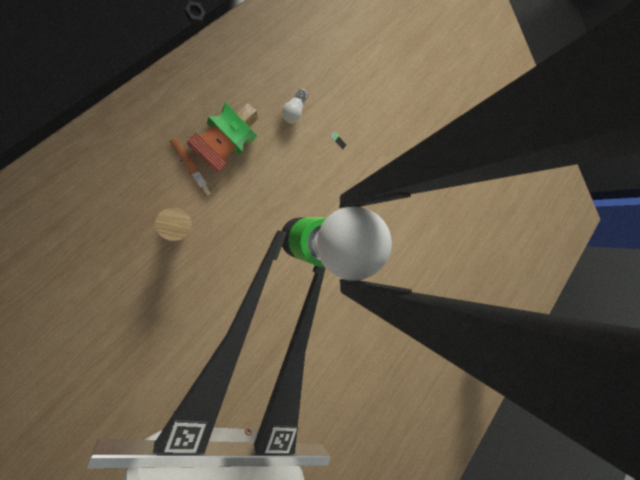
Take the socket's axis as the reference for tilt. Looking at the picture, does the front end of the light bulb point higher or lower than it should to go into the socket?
lower
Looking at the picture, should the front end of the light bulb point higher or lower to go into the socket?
higher
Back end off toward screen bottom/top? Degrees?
Toward screen top, 3.2°
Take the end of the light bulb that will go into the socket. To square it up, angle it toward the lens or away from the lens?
Toward the lens
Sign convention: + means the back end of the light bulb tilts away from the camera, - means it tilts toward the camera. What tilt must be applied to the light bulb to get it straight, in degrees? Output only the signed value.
+12.7
